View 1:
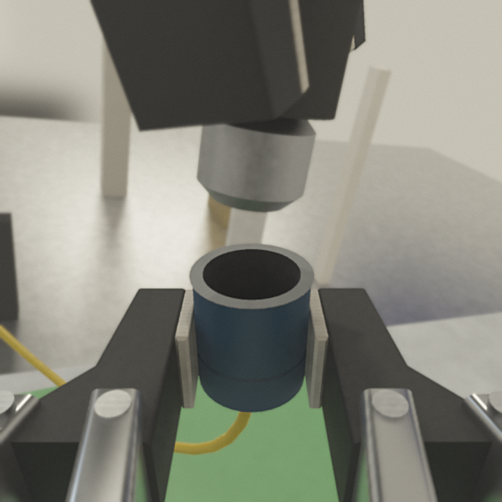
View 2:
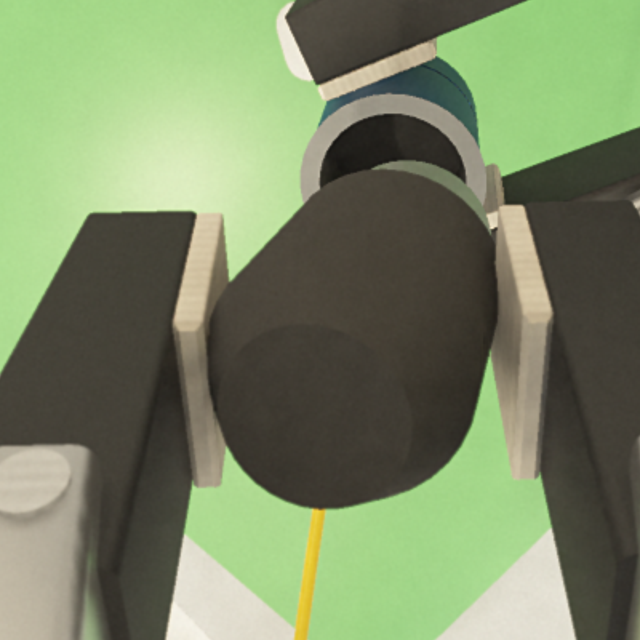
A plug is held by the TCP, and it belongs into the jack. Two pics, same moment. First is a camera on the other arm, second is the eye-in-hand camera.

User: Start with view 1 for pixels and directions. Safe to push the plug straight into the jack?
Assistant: Not yet. Tilt the plug's tail end 9° left and 5° towards the camera, pivoting on its tip. Move the plug 0.6 mm right and 3.0 mm away from the camera. Then push it straight in.
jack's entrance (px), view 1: (251, 272)
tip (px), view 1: (247, 199)
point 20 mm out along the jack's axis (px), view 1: (251, 161)
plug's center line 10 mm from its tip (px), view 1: (258, 133)
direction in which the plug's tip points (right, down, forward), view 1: [-0.15, 0.90, 0.40]
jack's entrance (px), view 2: (392, 183)
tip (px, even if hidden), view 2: (414, 231)
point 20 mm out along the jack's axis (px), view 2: (383, 258)
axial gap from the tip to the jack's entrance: 14.9 mm
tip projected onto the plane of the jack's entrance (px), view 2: (418, 178)
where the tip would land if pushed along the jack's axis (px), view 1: (248, 281)
